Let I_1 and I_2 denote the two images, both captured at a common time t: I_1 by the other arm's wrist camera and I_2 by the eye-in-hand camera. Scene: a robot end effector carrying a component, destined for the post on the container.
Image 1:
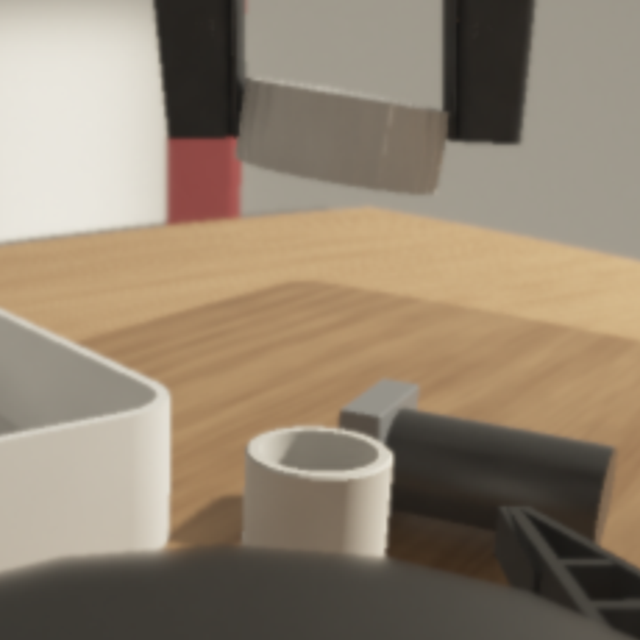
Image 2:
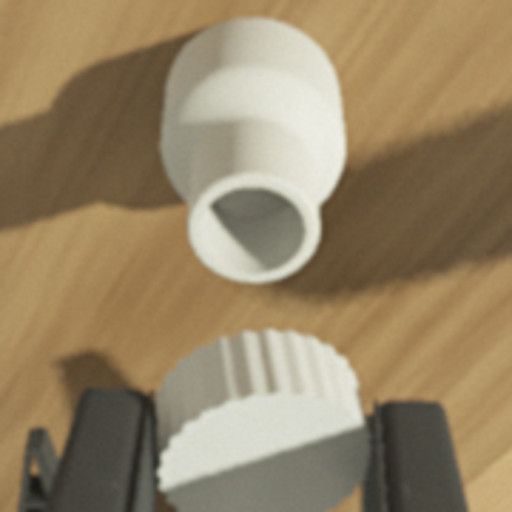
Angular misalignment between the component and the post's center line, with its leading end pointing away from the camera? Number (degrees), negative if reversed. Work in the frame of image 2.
0
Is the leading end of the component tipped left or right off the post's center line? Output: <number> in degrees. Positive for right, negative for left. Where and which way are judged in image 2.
-7
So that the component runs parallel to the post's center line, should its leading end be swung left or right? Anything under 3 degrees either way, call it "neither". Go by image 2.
right
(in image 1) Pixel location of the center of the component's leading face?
[335, 173]
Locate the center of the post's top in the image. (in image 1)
[318, 450]
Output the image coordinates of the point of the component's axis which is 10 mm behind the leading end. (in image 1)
[346, 107]
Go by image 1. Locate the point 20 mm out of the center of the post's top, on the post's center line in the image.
[325, 326]
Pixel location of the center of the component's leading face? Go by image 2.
[256, 406]
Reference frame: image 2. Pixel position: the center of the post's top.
[253, 231]
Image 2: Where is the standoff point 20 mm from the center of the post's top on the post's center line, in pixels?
[253, 306]
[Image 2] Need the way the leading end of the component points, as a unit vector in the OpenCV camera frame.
[-0.16, -0.76, 0.63]
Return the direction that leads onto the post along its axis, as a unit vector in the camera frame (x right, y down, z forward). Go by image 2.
[-0.04, -0.76, 0.65]
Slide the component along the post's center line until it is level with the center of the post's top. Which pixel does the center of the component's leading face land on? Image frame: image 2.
[256, 228]
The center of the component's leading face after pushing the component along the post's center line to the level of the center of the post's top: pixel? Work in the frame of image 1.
[322, 448]
